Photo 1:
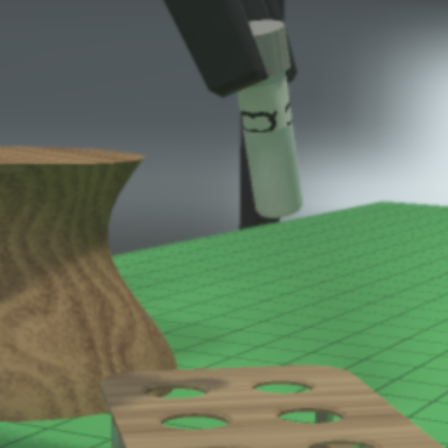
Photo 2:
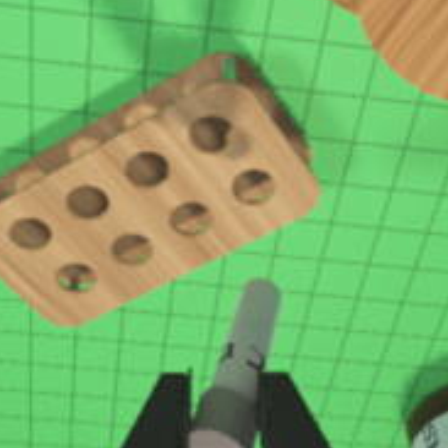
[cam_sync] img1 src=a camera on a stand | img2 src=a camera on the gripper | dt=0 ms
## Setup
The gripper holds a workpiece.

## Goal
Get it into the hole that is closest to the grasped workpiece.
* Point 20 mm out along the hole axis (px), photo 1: (284, 304)
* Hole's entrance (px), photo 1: (282, 385)
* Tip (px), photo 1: (280, 209)
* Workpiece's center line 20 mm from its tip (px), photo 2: (244, 357)
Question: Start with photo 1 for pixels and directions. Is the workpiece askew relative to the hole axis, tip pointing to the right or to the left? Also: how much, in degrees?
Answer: Right, 9°
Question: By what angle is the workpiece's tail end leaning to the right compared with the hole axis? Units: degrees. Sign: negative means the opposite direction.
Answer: -9
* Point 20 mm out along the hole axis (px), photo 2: (257, 232)
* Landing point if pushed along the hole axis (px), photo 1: (277, 384)
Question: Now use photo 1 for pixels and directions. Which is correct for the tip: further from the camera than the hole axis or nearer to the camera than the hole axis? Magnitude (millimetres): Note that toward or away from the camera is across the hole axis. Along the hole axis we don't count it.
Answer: Further, 0.6 mm
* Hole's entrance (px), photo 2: (253, 188)
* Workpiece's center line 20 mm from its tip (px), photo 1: (267, 127)
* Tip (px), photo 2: (263, 292)
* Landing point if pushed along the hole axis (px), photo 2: (254, 184)
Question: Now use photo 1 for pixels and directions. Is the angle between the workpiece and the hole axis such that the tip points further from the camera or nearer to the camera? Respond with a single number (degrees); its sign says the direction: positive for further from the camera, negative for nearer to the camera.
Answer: 15
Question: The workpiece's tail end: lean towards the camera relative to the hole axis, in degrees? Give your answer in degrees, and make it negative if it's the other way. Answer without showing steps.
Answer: 15
